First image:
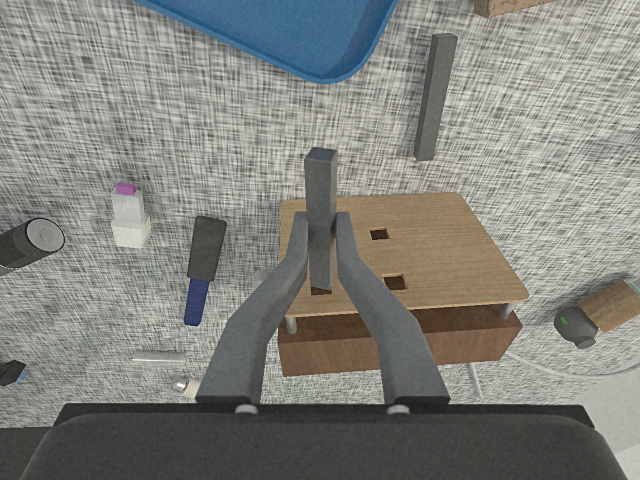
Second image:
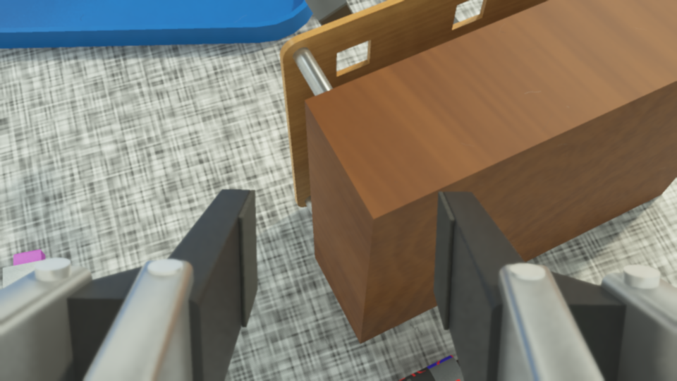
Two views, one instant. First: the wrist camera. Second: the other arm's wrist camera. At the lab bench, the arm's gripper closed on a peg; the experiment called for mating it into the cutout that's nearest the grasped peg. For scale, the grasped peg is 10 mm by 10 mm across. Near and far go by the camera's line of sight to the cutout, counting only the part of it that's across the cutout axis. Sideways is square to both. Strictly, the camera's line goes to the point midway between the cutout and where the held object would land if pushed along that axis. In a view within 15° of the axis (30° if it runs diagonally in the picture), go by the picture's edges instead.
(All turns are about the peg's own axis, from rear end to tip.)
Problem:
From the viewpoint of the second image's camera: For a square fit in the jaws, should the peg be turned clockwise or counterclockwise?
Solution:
clockwise
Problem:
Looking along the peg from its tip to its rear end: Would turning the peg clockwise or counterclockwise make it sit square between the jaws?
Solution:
clockwise
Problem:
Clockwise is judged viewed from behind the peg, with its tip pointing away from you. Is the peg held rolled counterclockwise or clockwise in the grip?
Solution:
clockwise
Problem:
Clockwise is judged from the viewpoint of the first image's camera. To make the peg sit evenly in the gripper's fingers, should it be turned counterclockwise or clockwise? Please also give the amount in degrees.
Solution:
counterclockwise, 16 degrees
